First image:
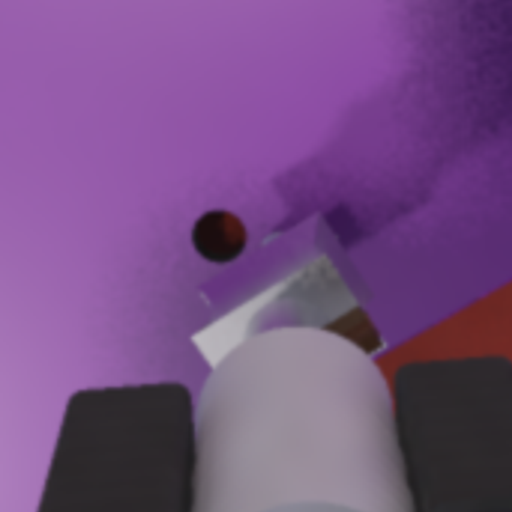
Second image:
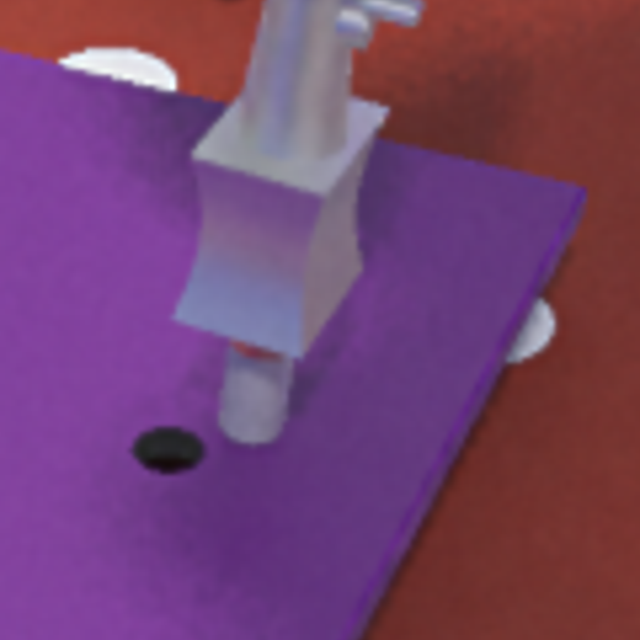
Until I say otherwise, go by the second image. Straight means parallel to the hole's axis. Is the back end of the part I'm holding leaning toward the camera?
No.
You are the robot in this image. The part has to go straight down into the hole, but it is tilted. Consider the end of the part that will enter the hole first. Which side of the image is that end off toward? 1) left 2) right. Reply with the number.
1
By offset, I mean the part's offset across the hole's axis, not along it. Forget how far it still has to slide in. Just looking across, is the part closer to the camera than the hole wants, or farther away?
farther away
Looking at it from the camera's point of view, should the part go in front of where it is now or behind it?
front
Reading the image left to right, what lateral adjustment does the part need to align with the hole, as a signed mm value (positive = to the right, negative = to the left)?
-5.8 mm
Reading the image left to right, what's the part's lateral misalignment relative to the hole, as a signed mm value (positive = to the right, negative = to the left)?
+5.8 mm
